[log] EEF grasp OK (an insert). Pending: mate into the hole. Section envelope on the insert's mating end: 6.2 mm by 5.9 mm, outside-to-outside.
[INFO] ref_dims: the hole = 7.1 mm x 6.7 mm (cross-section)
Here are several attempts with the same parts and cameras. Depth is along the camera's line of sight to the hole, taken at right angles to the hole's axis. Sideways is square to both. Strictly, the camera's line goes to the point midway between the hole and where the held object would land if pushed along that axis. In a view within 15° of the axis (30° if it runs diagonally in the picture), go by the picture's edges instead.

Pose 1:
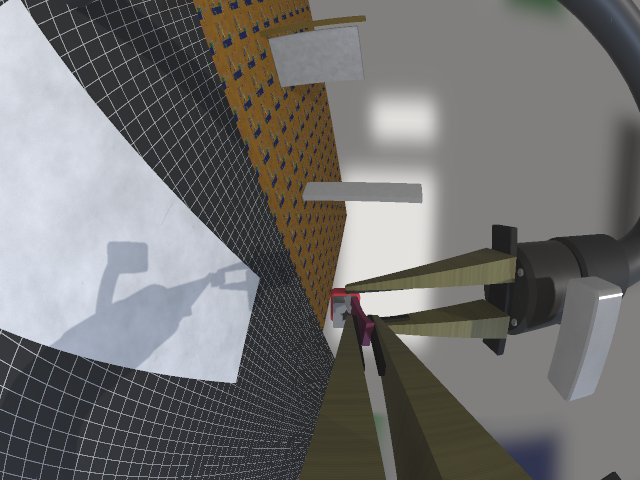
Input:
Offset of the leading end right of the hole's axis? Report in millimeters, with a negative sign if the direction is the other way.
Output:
+2
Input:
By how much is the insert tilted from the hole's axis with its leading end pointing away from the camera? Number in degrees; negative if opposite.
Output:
-4
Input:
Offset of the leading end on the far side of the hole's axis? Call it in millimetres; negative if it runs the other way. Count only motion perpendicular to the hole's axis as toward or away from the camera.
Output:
-11

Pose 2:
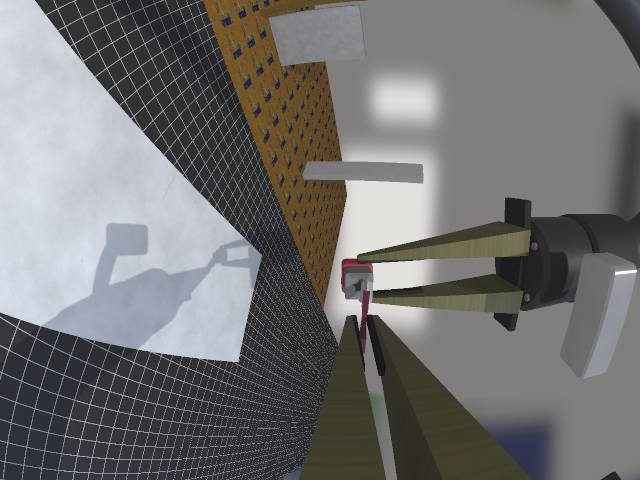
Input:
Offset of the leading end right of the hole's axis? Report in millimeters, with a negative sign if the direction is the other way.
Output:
+5
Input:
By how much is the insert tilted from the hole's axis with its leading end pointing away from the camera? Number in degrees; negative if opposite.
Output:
-18
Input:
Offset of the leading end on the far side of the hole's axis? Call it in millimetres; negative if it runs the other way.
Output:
-1

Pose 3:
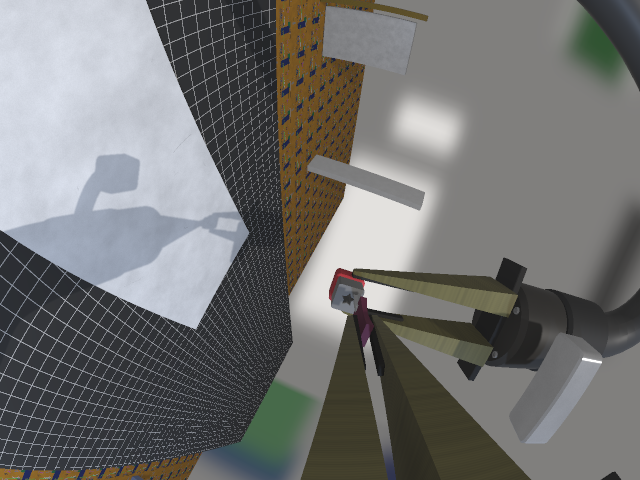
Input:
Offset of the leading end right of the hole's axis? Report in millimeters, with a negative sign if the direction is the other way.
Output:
+6
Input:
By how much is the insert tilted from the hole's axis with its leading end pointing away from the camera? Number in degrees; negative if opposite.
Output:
0
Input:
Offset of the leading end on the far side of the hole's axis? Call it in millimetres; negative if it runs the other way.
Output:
-1

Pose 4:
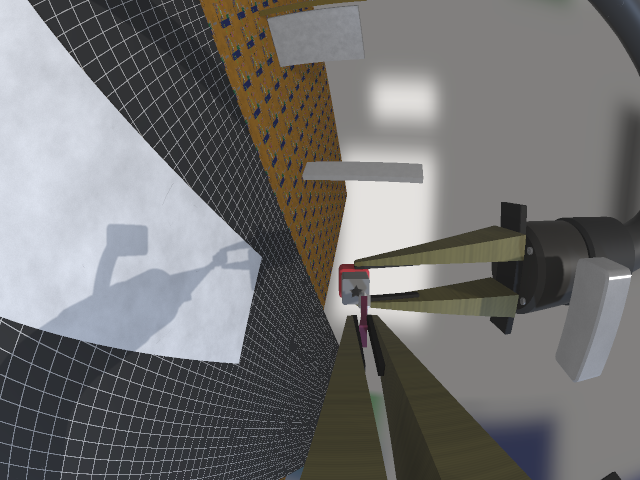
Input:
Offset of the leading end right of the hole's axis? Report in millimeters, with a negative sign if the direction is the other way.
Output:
+4
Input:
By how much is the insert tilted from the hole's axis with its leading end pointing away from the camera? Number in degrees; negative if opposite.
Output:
0
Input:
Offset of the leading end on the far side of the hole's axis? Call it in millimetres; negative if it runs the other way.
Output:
+3

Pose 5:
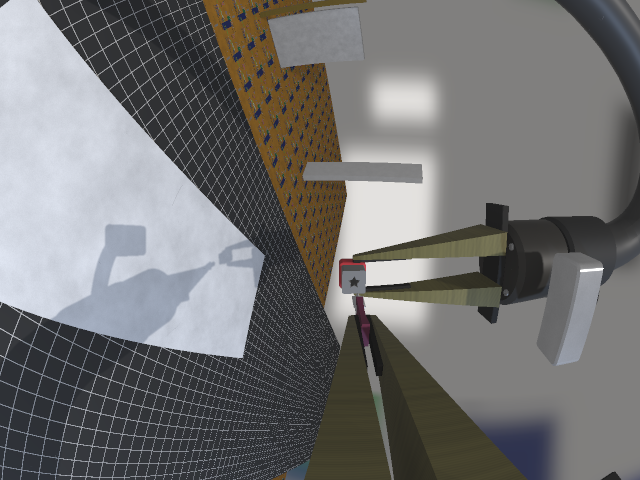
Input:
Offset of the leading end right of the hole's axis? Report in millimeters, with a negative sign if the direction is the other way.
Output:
0
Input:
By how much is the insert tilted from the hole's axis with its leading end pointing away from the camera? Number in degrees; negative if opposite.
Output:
0
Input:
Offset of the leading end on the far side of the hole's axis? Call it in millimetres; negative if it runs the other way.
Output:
0

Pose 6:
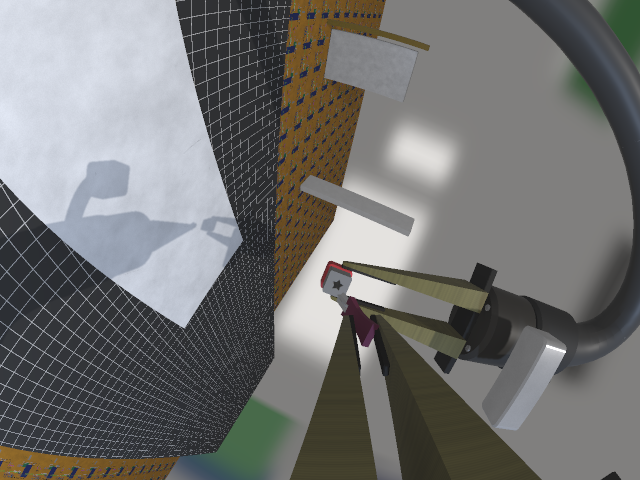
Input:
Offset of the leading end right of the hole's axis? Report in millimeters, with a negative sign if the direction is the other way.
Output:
+1
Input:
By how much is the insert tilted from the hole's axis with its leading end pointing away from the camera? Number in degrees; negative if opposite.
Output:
-9
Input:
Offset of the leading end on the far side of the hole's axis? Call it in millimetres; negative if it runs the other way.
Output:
-1

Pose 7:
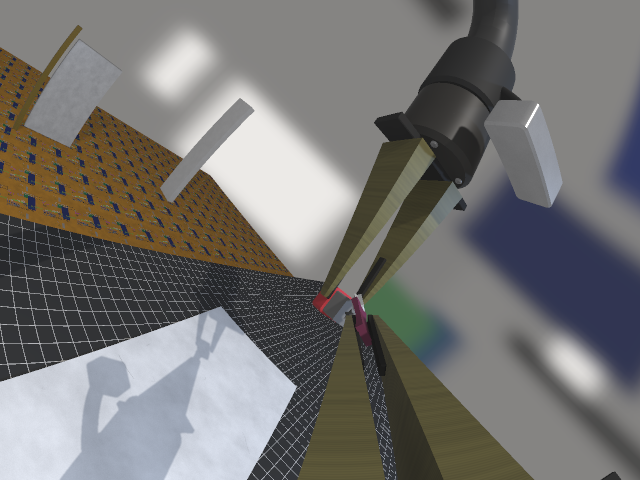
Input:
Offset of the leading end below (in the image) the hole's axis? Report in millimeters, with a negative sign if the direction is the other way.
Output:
-10
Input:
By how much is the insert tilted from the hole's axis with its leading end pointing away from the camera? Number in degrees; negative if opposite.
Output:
+23

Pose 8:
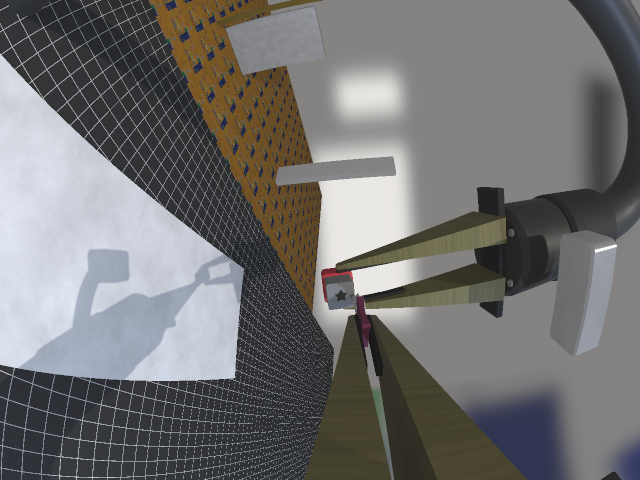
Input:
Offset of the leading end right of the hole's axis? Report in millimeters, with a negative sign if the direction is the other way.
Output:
+8
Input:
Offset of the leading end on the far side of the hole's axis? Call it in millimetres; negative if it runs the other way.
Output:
+4
